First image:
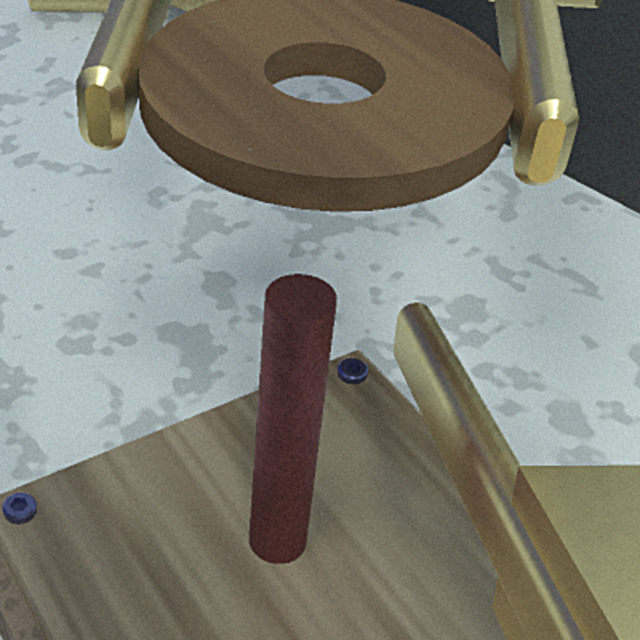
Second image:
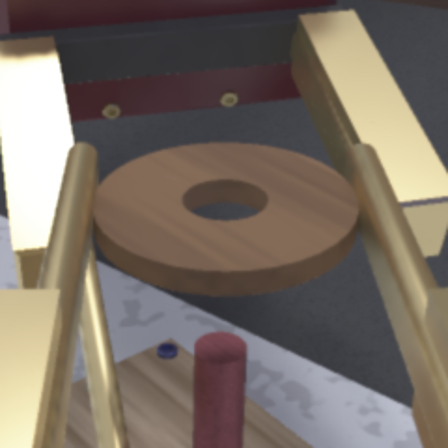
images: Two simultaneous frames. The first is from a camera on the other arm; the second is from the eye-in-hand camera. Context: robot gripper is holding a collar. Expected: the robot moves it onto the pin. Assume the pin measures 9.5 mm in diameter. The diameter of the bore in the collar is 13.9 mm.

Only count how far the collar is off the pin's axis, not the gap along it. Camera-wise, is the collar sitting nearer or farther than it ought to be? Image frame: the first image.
farther
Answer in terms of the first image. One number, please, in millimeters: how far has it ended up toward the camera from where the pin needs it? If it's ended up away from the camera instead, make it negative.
-3.2 mm
